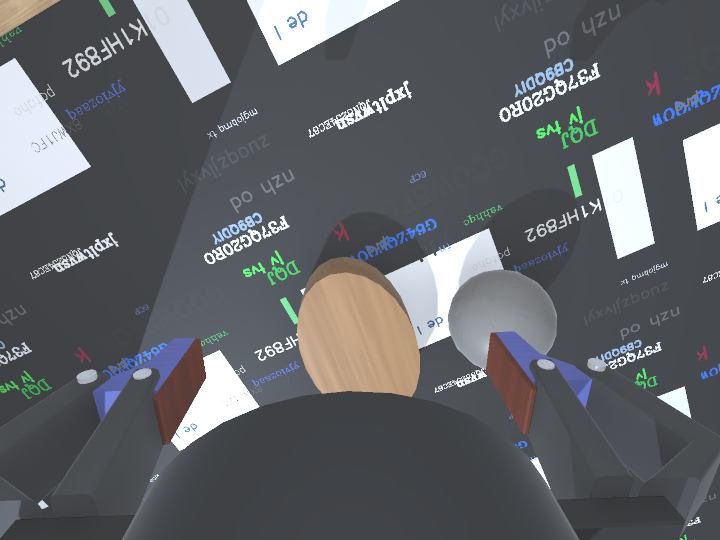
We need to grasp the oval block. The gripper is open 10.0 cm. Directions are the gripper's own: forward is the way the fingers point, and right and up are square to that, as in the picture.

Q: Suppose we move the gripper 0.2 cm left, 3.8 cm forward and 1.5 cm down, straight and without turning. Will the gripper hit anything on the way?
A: No.

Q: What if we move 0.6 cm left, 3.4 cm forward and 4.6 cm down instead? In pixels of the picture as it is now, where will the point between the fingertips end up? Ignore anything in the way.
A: (334, 399)

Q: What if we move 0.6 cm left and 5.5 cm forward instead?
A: (334, 293)

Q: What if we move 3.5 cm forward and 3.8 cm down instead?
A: (348, 383)

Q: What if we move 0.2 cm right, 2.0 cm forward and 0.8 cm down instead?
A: (352, 343)
